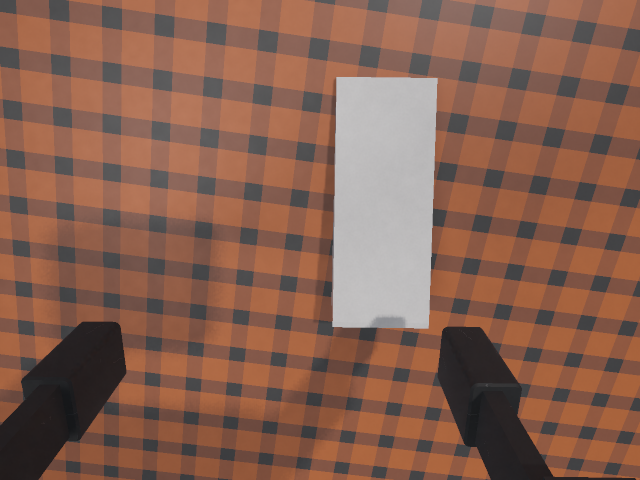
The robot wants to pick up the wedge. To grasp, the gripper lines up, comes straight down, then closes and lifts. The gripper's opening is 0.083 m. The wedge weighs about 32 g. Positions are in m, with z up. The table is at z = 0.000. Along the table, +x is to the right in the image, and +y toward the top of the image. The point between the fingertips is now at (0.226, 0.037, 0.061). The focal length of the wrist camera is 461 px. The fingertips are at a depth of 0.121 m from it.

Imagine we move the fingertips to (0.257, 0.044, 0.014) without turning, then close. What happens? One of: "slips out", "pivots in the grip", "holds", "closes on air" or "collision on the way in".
holds
